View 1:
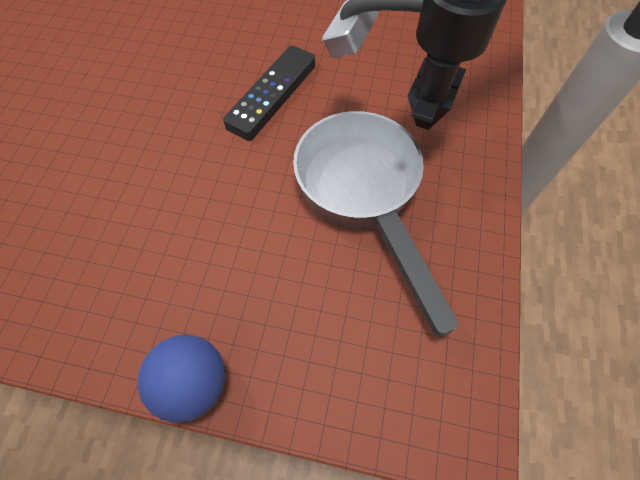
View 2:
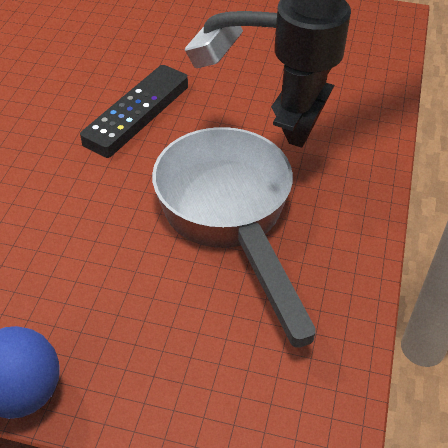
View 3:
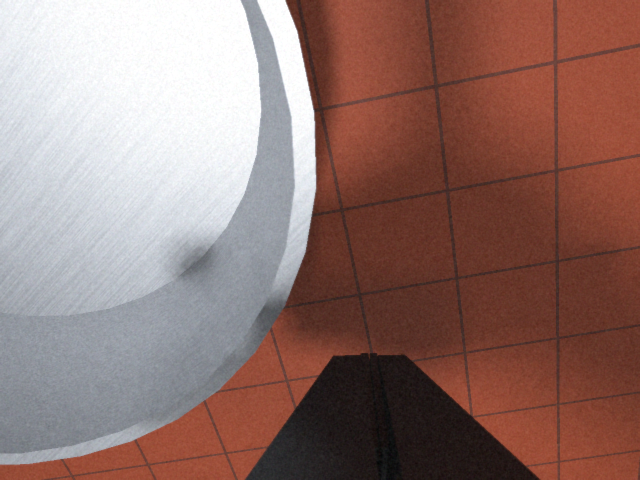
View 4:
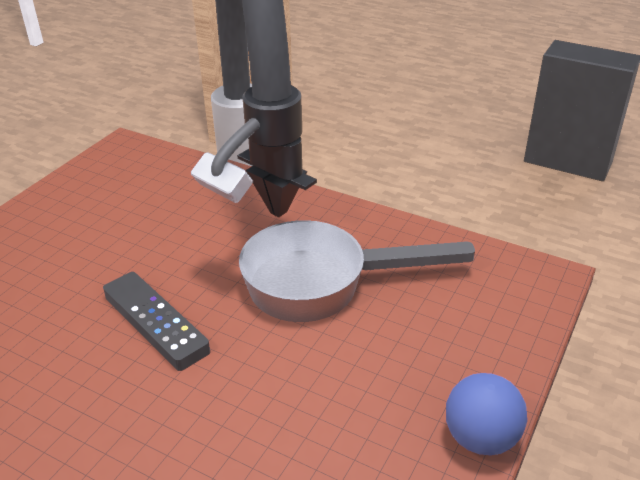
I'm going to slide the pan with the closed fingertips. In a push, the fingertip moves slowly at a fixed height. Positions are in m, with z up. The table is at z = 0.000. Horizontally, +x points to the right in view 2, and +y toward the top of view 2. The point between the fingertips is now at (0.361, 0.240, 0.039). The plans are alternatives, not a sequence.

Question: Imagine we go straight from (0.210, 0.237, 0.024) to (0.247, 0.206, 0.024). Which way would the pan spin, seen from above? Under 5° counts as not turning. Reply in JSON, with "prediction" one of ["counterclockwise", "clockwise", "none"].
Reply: {"prediction": "none"}

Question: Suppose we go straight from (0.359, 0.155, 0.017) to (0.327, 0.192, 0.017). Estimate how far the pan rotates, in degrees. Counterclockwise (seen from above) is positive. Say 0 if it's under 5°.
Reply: 19

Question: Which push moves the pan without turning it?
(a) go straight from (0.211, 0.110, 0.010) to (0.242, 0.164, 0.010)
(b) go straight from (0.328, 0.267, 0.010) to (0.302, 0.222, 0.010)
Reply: (b)

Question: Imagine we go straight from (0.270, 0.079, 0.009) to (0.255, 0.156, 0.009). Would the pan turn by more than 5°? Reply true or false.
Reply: true

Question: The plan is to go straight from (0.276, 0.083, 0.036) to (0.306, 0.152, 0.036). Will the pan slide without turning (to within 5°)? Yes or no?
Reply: No

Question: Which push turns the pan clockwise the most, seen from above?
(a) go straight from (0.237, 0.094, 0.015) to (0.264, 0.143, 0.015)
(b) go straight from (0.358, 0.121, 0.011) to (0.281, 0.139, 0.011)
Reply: (b)
